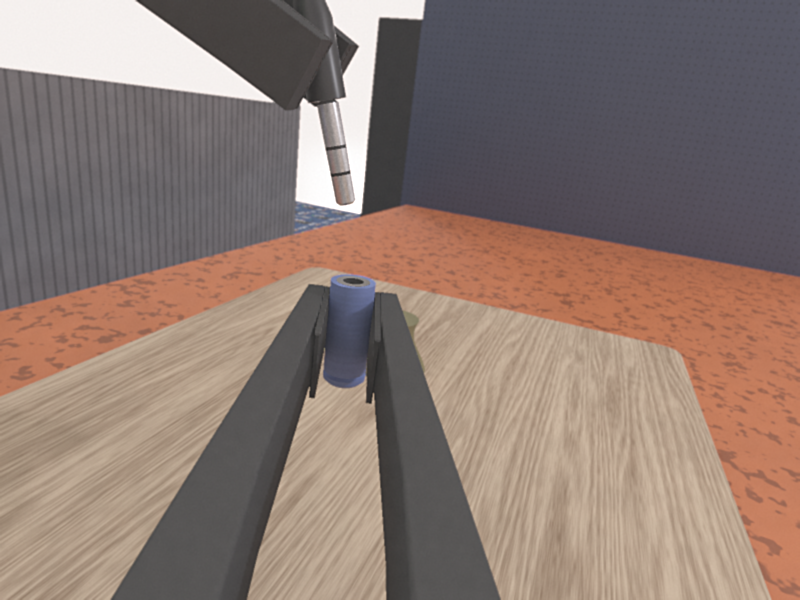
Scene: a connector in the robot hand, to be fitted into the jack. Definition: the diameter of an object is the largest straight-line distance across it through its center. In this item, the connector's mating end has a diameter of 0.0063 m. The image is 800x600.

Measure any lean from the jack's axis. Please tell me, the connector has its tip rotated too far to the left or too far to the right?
Too far to the right.

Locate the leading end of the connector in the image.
[346, 204]

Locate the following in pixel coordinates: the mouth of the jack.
[353, 281]

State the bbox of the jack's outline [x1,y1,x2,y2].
[342, 278, 363, 284]

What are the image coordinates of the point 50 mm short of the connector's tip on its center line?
[312, 22]

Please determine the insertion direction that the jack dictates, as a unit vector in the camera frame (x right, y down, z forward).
[-0.12, 0.94, 0.33]

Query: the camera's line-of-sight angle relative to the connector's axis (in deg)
81°

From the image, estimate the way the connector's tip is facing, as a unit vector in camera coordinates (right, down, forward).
[0.15, 0.93, 0.34]

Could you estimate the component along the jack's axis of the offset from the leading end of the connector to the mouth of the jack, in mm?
23.7 mm

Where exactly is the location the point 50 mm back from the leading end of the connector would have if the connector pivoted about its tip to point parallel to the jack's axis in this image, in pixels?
[362, 22]

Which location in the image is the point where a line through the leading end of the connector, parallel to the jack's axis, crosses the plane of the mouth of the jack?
[339, 278]

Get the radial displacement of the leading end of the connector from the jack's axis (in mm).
4.7 mm
